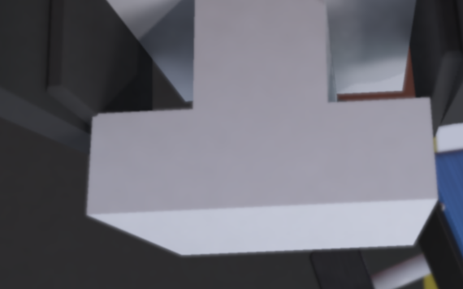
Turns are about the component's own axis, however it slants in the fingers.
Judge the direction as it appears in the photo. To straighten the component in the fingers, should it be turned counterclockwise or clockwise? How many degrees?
counterclockwise, 2 degrees
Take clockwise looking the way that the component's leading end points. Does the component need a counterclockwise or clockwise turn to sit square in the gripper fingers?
counterclockwise
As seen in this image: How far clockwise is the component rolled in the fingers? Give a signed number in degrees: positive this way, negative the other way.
2
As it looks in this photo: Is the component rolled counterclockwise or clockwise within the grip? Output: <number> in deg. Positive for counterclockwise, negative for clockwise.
-2
